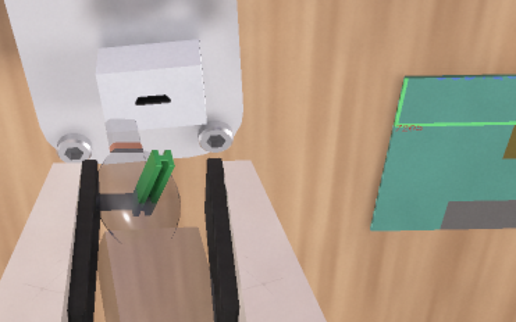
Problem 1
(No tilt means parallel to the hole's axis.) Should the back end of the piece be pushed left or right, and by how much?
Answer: Left, 12.0°
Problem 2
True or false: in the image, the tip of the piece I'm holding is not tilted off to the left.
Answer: False
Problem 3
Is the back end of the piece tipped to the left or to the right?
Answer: right
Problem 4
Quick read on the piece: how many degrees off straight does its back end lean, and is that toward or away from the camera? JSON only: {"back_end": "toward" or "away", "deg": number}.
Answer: {"back_end": "away", "deg": 10.2}
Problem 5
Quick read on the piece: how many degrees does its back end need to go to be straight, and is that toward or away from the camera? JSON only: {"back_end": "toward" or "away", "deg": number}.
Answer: {"back_end": "toward", "deg": 10.2}
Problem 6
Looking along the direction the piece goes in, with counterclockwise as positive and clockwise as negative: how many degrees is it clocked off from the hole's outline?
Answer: -21.4°
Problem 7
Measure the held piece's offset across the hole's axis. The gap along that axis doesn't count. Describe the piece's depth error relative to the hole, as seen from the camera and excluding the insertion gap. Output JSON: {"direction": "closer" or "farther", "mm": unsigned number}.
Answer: {"direction": "closer", "mm": 1.5}
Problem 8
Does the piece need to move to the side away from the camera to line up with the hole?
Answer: Yes
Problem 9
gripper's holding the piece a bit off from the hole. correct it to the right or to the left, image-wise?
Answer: to the right
